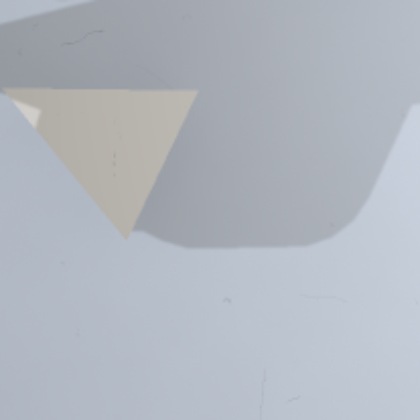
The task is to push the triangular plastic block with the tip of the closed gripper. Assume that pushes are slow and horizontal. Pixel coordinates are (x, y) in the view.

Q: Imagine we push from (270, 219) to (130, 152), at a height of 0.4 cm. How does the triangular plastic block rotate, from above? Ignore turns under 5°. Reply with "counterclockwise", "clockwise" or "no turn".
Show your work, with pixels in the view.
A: In the view, it goes mostly left.
The center of mass is at (107, 141).
The push's line passes through the center of mass.
Pushing left, through the center of mass, slides it with almost no turn.
Answer: no turn
